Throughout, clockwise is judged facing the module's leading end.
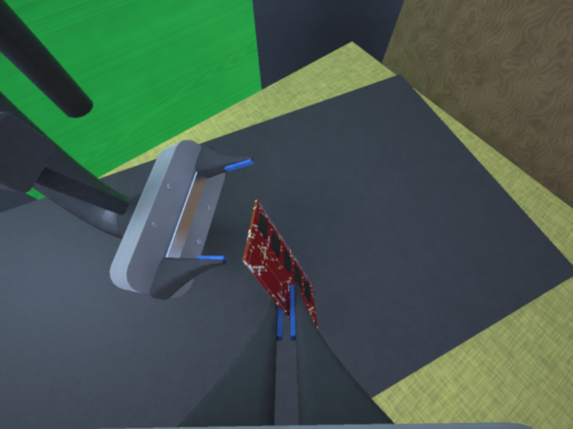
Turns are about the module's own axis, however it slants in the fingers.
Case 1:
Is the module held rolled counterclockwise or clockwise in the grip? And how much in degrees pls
27° clockwise
